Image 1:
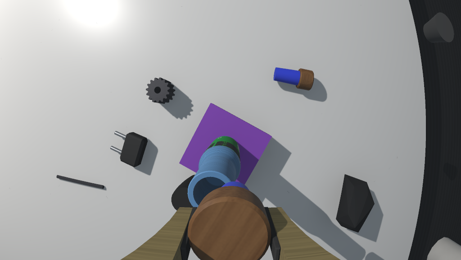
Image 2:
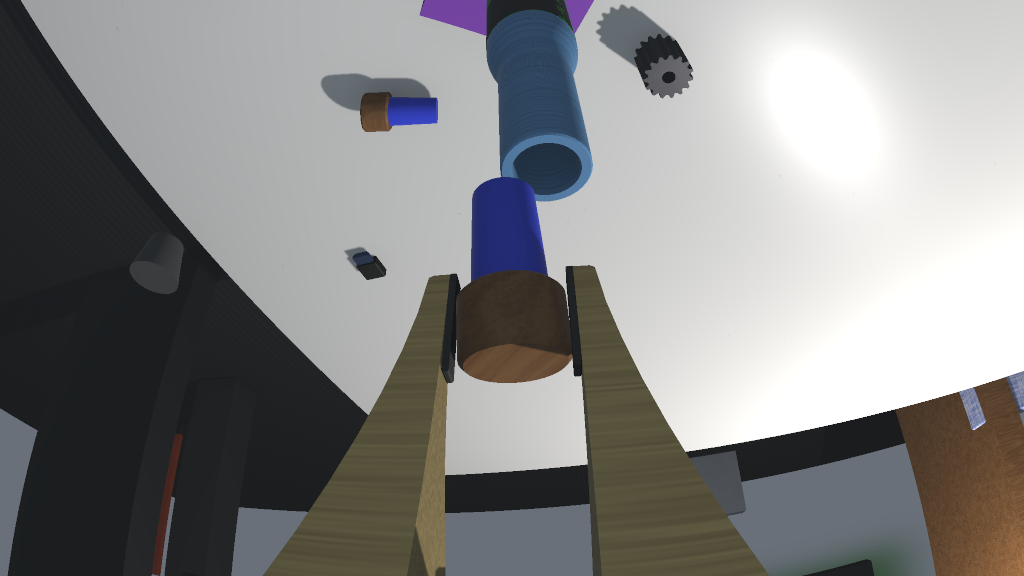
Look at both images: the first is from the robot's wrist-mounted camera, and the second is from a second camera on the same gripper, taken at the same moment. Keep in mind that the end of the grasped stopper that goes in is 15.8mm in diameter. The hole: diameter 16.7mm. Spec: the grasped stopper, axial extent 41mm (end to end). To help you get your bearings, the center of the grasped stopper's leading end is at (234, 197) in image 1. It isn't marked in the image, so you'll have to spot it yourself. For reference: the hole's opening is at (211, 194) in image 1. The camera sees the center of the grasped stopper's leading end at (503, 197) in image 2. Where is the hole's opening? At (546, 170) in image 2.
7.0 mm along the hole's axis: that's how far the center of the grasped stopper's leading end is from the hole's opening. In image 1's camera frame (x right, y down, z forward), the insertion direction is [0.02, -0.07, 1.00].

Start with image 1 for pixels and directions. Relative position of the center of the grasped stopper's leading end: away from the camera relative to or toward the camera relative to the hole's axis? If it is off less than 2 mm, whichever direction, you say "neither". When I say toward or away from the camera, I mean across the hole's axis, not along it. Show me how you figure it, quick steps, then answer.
Image 1: tip at (234, 197), hole at (211, 194)
Image 2: tip at (503, 197), hole at (546, 170)
Let g be the gap along the axis, d the offset away from image 1's camera, and s the offset to the right in image 1
s ≈ 10.2 mm
In image 1 it looks -1.4 mm out along the axis: 0.35 g + 0.93 d - 0.13 s = -1.4
In image 2 it looks 5.2 mm out along the axis: 0.67 g - 0.73 d - 0.15 s = 5.2
Solving: g = 7.1 mm, d = -2.7 mm
Final answer: toward
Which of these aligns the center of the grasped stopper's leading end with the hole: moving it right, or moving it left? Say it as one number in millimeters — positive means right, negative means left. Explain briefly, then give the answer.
Tip at (234, 197), hole at (211, 194)
Gap along the axis ≈ 7.0 mm
Pushed straight in, it lands at (234, 192)
Its miss has a component of 22.6 px right
Scale that way ≈ 2.21 px/mm
Offset = 22.6 / 2.21 = 10.2 mm
Final answer: -10.2
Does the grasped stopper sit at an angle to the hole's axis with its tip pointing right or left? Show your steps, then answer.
Tip at (234, 197)
30 mm back along its center line: (230, 223)
If it were straight, that would be at (233, 231)
The difference has a component of 3.9 px left
At about 3.3 px/mm, that's 3.9 / 3.3 = 1.2 mm
Its rear end leans asin(1.2 / 30) = 2° that way, so its tip points right
Final answer: right
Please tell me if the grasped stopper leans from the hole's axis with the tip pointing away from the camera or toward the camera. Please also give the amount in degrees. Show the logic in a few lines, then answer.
Tip at (234, 197)
30 mm back along its center line: (230, 223)
If it were straight, that would be at (233, 231)
The difference has a component of 7.5 px toward the camera
At about 2.87 px/mm, that's 7.5 / 2.87 = 2.6 mm
Its rear end leans asin(2.6 / 30) = 5° that way, so its tip points away from the camera
Final answer: away, 5°
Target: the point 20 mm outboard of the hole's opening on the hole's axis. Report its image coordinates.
(205, 211)
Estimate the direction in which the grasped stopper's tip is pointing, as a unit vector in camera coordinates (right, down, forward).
[0.05, 0.02, 1.00]
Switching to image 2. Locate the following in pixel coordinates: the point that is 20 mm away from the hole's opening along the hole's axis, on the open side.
(554, 233)
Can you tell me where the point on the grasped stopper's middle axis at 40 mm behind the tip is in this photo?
(515, 361)
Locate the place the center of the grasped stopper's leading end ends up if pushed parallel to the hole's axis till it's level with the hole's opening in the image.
(502, 177)
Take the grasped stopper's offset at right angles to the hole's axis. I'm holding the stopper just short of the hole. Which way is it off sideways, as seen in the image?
Left.
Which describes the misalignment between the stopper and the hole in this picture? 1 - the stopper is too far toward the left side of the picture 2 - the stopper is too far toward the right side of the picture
1
